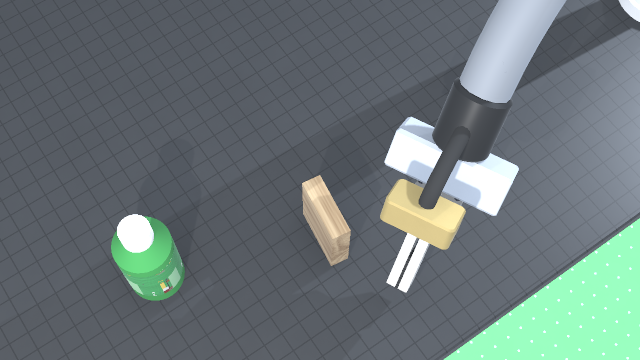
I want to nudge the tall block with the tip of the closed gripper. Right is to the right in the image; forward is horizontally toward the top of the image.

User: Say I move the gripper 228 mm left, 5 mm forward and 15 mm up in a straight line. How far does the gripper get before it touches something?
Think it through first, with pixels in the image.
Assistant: Path of the gripper's tip: (399, 283) to (151, 272)
Height above the table: 23 mm to 37 mm
After 46 mm, a finger hits the tall block at (350, 230).
Answer: About 46 mm
